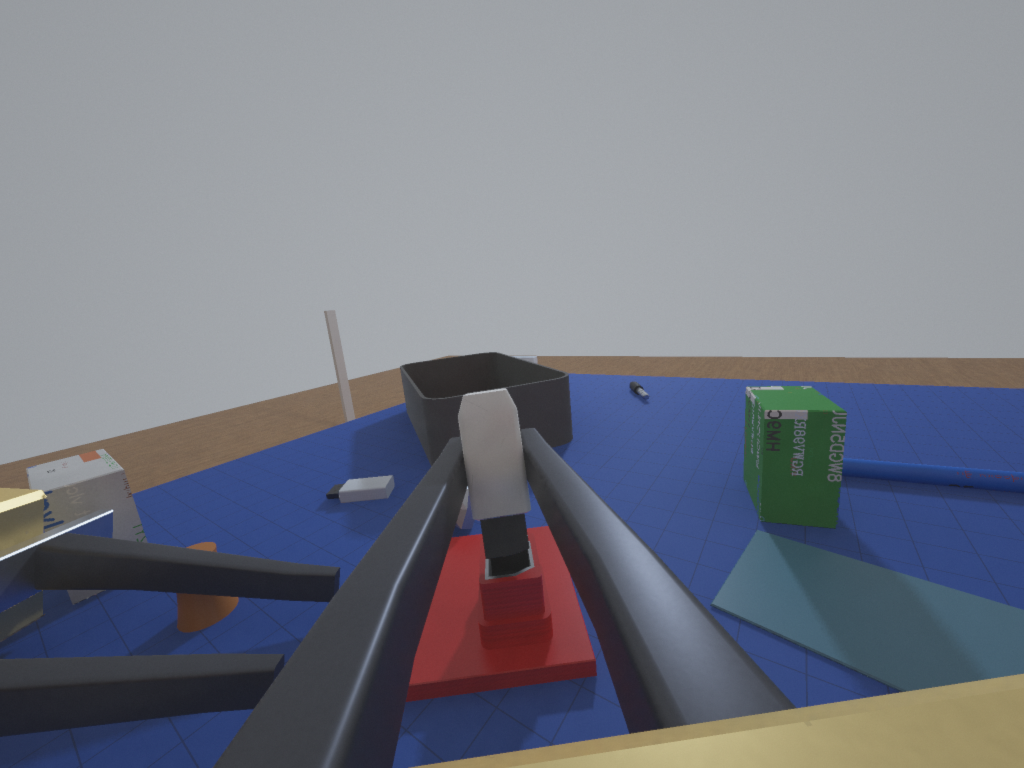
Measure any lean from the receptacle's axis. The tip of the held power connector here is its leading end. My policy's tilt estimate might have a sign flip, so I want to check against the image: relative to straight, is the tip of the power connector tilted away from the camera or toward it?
The tip is tilted toward the camera.
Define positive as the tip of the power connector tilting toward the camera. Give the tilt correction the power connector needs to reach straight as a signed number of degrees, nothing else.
-11
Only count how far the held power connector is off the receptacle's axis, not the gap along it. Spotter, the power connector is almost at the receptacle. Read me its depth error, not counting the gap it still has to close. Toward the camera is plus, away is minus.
+6 mm
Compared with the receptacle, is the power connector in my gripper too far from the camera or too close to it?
It's too close to the camera.
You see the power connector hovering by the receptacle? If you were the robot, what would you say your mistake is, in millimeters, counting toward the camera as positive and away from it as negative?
+6 mm
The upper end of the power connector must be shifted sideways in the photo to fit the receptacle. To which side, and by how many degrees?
Right, 2°
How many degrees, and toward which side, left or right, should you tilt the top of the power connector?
2 degrees, right
